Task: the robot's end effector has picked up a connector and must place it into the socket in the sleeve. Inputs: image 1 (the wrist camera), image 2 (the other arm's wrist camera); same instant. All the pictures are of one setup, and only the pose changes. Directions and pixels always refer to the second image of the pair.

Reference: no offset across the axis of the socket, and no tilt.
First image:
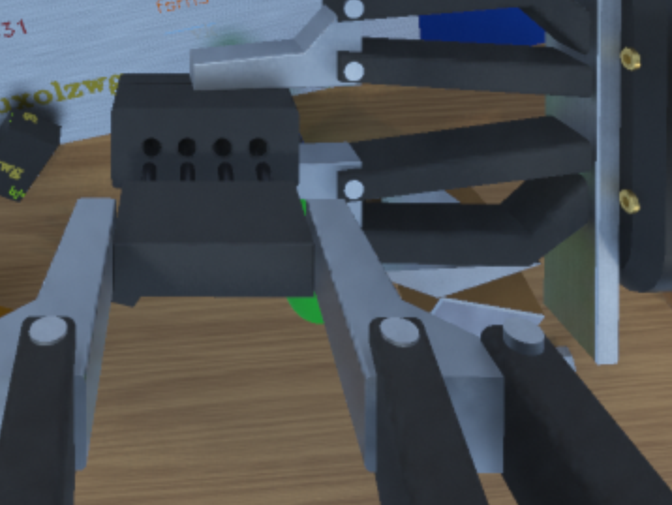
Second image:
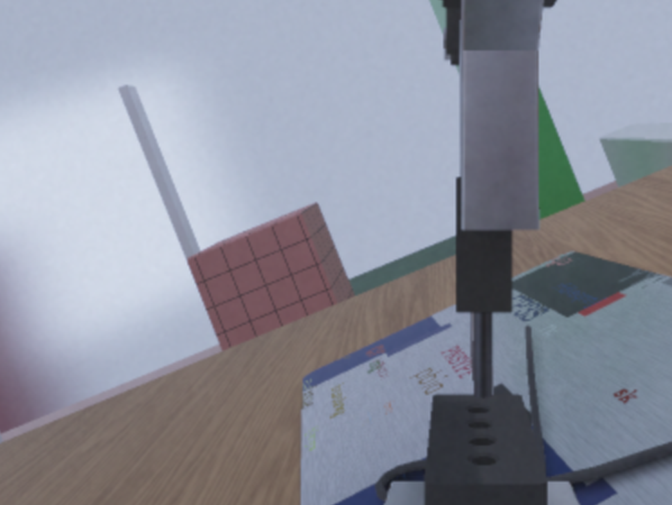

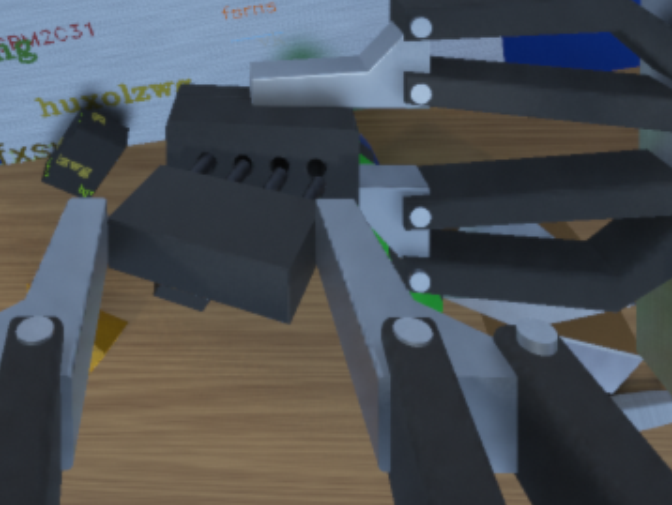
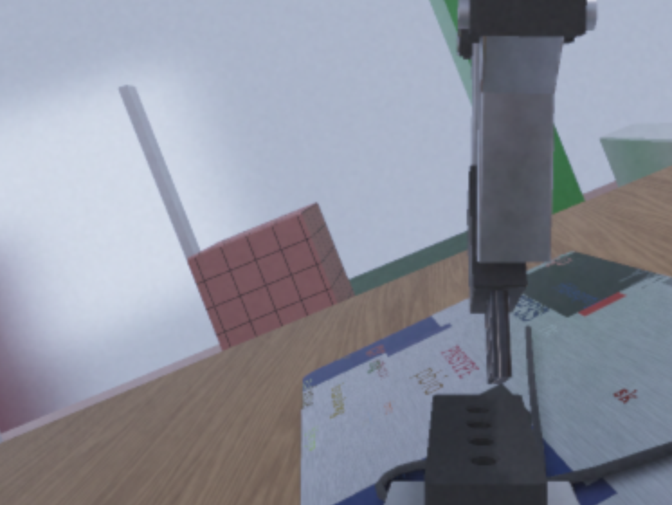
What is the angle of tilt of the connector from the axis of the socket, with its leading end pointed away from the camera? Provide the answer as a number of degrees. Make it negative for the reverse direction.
-18.2
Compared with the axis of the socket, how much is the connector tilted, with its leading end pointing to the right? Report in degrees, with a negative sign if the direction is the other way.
2.1
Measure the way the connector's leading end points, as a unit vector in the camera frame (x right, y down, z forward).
[0.02, 0.92, -0.39]

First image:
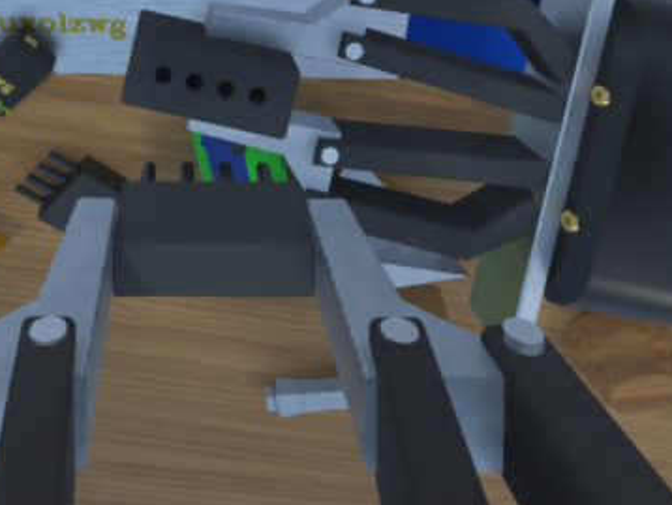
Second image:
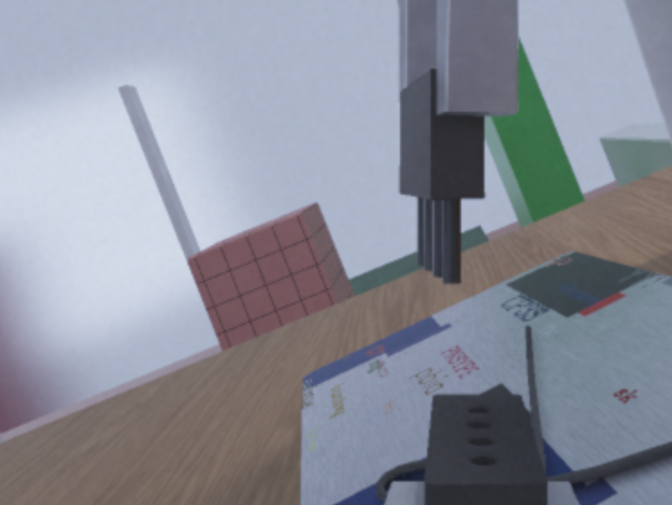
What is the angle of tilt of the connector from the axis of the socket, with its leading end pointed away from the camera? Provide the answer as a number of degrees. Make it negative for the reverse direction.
0.0
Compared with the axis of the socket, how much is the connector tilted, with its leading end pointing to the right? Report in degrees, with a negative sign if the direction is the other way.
0.0
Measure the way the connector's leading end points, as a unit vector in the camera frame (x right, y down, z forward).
[0.00, 1.00, -0.09]
